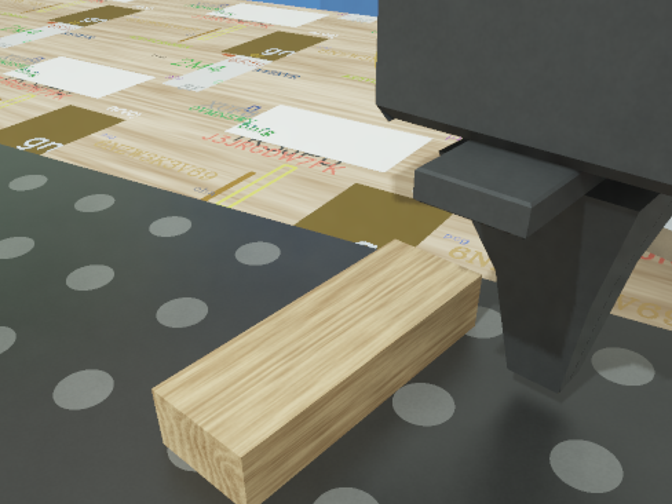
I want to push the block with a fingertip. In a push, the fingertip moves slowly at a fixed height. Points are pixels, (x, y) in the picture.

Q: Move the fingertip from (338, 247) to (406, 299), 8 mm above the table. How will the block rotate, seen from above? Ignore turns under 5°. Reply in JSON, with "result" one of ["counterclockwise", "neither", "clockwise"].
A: {"result": "clockwise"}

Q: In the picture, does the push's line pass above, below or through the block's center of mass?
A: Above it

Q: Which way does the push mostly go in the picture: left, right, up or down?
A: right
